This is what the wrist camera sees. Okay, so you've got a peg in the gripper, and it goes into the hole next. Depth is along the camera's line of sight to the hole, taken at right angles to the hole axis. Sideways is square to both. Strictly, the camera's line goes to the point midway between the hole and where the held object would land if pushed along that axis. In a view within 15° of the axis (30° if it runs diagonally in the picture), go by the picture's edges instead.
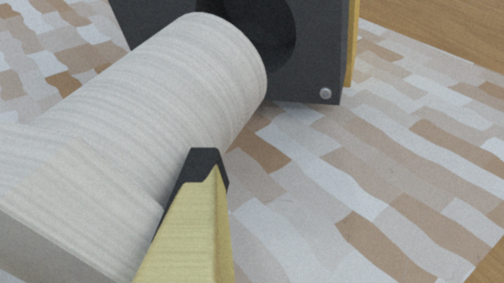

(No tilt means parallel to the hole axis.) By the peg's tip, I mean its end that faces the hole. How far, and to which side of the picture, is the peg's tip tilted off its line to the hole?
6° to the right
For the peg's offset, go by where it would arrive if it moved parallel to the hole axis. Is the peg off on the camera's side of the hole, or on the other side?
the other side
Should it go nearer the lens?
Yes
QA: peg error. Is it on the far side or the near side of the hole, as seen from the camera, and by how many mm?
Far side, 2 mm
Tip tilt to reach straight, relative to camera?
6° away from the camera.
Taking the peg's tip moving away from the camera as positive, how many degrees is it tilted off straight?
-6°
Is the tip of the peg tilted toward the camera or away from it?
toward
